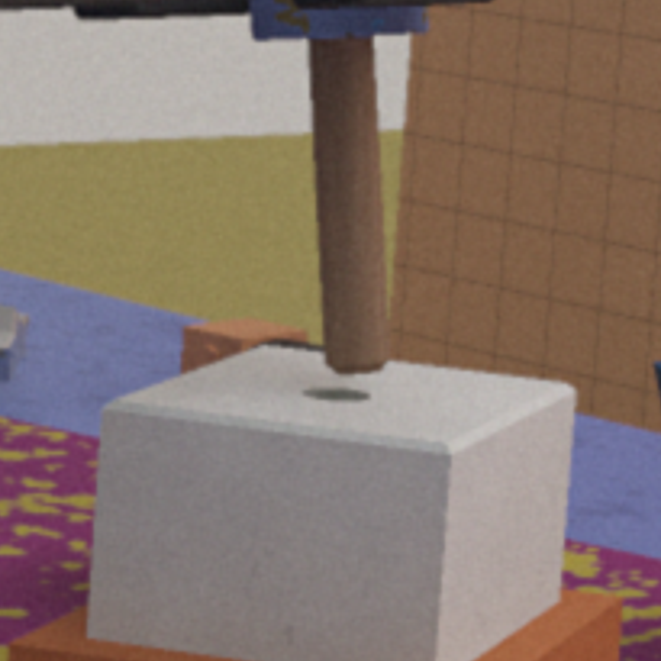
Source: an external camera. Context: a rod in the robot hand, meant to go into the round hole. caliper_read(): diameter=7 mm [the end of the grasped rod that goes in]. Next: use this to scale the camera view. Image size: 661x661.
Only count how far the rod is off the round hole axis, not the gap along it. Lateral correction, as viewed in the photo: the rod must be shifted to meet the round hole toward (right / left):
Left
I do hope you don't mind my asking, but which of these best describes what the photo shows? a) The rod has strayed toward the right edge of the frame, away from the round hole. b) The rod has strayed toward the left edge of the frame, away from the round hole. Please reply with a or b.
a
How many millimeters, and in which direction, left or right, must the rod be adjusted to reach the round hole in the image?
2.1 mm, left
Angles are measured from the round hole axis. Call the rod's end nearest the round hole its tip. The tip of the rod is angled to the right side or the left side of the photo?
It is angled to the right side.
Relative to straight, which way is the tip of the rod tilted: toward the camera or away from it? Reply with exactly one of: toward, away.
toward
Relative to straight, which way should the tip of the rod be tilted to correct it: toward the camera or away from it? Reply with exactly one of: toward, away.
away
